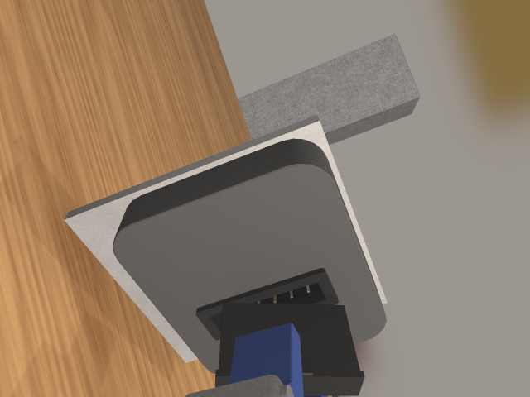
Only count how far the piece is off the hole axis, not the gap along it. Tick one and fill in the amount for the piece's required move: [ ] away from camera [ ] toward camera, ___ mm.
Away from camera, 3.1 mm
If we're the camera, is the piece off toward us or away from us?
toward us
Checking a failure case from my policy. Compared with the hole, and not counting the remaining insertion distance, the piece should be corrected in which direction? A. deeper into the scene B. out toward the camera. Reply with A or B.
A
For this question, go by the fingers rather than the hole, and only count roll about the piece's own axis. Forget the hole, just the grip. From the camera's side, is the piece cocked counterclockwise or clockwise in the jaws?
clockwise
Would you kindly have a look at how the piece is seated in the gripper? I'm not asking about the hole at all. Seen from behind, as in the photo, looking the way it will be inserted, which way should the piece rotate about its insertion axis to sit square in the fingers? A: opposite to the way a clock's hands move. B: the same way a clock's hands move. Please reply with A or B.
A
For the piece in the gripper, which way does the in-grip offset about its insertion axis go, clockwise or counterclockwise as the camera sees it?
clockwise
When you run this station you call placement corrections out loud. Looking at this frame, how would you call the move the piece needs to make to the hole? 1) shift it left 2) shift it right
1
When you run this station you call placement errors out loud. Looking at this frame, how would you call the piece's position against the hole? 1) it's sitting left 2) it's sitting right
2
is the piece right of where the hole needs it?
yes
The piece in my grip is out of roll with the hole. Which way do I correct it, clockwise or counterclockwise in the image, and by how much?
Counterclockwise, by 27°.
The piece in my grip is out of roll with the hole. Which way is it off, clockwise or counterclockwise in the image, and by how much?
Clockwise, by 27°.
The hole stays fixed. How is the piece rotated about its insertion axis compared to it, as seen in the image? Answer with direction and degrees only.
clockwise 27 degrees
